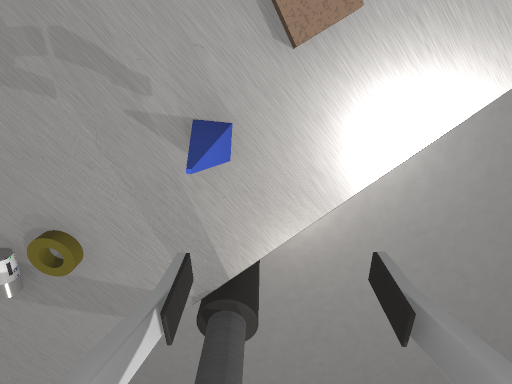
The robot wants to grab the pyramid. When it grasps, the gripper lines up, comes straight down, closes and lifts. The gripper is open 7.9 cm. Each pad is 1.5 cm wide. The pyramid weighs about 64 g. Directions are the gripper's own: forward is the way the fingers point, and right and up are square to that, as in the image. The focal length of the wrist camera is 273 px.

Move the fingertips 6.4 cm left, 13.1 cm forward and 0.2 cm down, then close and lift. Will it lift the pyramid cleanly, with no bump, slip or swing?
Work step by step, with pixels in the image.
Open fingertips: (157, 173) and (244, 172)
Their height above the table: 7.2 cm
Way in: clear.
The fingers overlap it by 1.8 cm from their tips.
Width at the pads: 1.5 cm
Once gripped, the pads press on it about 10° from head-on.
Weight: about 64 g
Center of mass: (207, 147), 0.7 cm horizontally from the middle of where it's gripped
The pads can hold that.
Answer: Yes.

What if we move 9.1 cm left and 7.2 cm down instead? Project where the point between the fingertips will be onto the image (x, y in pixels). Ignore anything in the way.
(115, 370)

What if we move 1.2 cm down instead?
(279, 287)

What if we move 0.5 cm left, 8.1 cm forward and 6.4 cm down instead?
(267, 265)

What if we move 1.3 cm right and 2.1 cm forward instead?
(302, 239)
